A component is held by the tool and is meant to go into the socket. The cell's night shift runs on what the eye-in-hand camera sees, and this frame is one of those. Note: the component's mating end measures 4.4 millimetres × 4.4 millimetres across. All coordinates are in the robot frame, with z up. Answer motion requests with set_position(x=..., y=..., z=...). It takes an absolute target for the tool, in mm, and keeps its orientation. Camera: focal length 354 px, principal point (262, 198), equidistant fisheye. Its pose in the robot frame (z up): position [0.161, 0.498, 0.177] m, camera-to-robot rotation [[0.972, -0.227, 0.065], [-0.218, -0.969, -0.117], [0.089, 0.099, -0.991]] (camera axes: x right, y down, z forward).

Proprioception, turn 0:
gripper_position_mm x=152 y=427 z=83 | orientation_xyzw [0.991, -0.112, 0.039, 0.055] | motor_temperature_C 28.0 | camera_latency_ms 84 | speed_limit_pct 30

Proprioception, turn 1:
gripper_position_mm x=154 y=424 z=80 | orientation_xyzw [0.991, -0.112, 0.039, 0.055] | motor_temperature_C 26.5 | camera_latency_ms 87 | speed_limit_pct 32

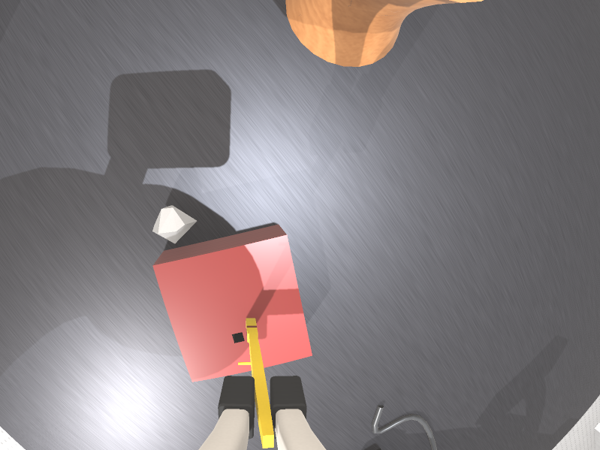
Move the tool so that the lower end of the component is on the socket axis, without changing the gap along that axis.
set_position(x=146, y=417, z=80)
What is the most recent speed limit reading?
32%
